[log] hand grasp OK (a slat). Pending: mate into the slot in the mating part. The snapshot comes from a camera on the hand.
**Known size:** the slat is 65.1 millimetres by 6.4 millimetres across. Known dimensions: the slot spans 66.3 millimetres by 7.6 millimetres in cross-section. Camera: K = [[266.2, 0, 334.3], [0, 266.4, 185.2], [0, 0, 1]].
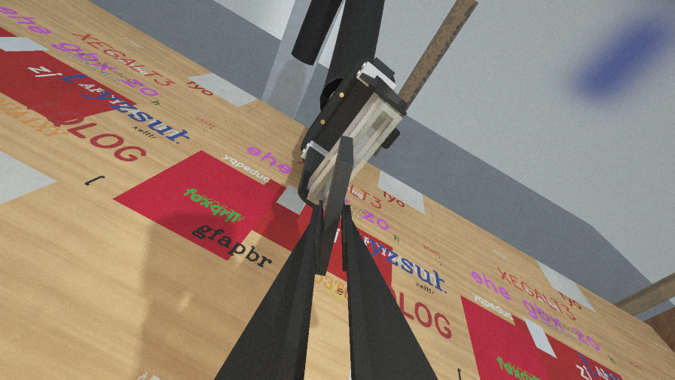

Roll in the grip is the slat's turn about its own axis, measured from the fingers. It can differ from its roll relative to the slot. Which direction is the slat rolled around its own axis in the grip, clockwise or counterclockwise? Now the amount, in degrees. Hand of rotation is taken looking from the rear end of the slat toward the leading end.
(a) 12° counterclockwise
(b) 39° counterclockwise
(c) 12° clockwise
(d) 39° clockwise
c
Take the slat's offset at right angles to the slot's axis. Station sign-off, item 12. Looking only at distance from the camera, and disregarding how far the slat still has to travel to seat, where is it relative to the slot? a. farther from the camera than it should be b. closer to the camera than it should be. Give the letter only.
a
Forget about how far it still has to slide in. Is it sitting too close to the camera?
No
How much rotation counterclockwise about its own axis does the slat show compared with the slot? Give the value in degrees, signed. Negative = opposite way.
25
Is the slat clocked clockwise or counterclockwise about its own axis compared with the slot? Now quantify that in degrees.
25° counterclockwise
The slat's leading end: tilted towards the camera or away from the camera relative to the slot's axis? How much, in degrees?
3° towards
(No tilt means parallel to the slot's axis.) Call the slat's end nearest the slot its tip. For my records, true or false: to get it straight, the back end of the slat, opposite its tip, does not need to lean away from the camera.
True
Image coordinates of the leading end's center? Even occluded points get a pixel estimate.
(335, 188)
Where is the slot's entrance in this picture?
(351, 161)
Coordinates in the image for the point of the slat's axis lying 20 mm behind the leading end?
(333, 206)
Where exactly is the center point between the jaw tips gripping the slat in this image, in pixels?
(332, 212)
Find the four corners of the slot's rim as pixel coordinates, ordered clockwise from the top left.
(383, 111), (393, 119), (324, 204), (314, 198)
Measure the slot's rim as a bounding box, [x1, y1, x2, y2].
[314, 111, 393, 204]
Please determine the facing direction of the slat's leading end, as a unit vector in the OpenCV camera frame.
[0.05, -0.46, 0.89]
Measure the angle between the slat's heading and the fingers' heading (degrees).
5
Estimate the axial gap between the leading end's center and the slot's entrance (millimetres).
6.5
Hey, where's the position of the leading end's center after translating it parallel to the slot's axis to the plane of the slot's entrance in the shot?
(335, 184)
